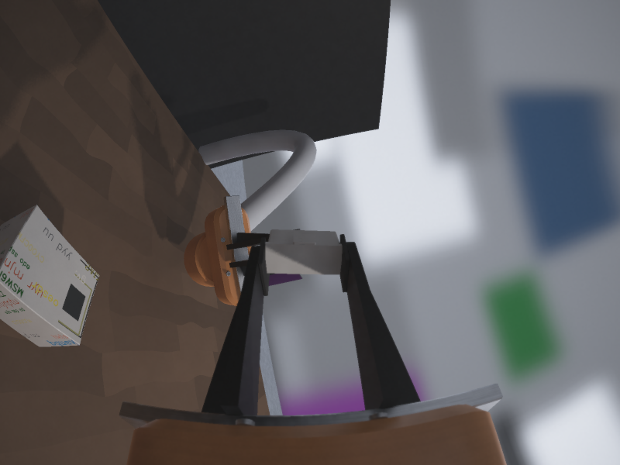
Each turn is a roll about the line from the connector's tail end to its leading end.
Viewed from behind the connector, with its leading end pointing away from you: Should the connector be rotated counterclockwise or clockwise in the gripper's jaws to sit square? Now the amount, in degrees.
4 degrees counterclockwise
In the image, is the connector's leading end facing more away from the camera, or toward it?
Away
